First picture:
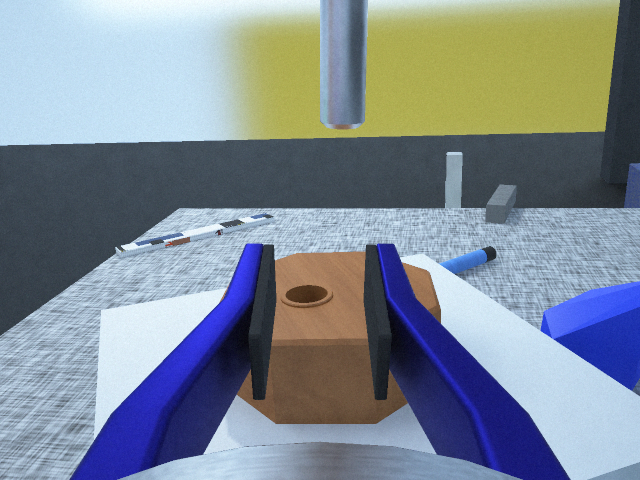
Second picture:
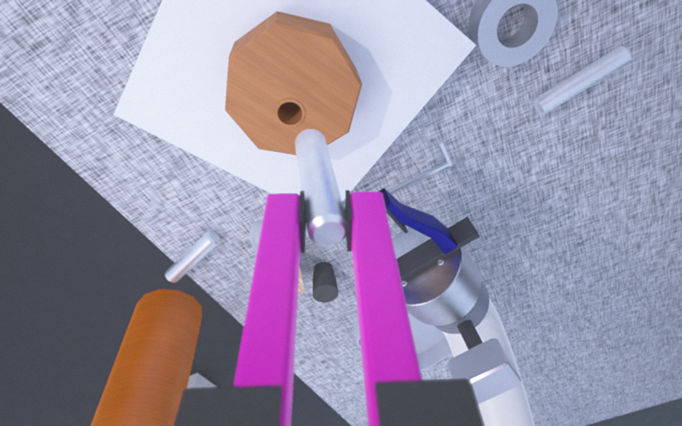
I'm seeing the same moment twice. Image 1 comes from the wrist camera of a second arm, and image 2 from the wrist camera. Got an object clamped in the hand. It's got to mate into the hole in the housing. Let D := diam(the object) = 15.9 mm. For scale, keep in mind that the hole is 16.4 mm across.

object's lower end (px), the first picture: [342, 126]
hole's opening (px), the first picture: [306, 293]
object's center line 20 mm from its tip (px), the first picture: [343, 67]
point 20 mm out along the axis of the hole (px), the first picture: [303, 245]
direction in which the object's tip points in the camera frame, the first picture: [0.00, 0.93, 0.36]
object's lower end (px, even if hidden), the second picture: [310, 141]
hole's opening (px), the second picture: [289, 113]
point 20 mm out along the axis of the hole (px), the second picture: [289, 127]
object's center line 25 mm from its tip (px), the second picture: [315, 166]
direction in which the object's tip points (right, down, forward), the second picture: [-0.15, -0.61, 0.78]
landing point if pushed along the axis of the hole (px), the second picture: [306, 95]
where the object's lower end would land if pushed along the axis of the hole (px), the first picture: [348, 288]
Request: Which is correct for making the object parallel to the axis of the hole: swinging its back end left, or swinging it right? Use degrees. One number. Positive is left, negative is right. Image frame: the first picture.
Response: 2.7
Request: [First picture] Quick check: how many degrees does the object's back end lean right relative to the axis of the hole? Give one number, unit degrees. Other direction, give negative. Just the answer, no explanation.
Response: 2.7
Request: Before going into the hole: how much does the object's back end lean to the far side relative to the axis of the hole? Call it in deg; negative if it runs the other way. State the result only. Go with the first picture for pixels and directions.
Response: -2.1
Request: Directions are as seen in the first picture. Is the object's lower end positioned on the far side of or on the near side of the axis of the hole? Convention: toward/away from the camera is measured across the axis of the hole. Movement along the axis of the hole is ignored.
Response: far side
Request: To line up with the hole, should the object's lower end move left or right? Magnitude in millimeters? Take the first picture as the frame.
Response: 16.3 mm left
